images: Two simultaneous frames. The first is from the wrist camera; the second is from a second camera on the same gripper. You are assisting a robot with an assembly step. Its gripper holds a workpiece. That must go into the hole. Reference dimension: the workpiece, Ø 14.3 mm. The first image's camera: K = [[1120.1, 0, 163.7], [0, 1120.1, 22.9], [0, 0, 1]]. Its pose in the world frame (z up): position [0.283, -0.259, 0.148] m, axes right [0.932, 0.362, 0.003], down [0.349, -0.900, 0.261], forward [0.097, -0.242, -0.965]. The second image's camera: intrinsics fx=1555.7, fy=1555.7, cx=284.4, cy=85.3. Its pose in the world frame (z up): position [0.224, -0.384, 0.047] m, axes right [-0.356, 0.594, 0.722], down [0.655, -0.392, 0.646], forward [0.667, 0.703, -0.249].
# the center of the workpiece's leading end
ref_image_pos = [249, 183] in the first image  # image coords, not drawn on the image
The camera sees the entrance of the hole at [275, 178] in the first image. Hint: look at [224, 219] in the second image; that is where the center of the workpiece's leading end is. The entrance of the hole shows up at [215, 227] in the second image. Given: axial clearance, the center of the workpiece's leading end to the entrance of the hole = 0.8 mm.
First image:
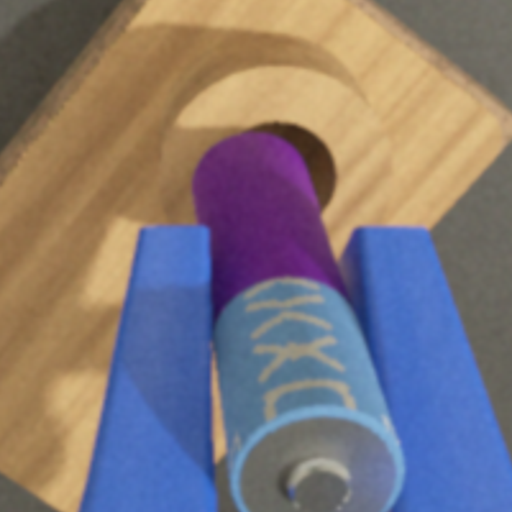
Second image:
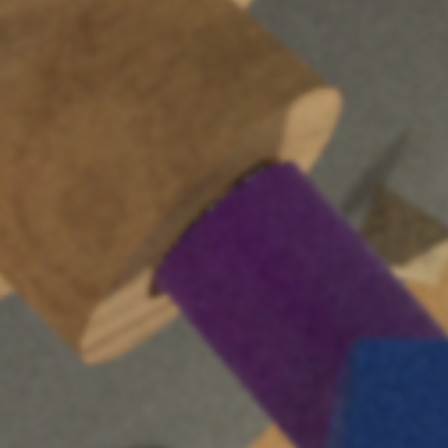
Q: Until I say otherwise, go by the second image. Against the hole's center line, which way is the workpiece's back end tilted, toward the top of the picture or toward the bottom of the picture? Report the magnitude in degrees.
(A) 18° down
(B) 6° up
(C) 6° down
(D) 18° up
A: C

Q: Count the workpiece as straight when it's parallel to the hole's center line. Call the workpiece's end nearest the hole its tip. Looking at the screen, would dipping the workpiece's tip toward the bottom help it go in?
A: Yes

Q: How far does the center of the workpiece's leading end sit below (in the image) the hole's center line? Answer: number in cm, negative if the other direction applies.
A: -0.1

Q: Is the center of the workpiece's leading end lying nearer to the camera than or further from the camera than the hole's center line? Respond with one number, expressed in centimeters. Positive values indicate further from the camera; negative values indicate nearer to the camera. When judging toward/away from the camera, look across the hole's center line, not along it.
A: -0.3
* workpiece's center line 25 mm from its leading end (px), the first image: [276, 301]
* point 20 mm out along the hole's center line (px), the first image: [294, 252]
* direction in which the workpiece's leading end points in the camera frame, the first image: [-0.04, -0.35, 0.94]
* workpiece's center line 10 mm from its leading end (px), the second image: [308, 317]
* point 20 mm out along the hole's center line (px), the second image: [401, 402]
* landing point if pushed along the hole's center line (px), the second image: [216, 212]
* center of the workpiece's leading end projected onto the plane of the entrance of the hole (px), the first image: [248, 180]
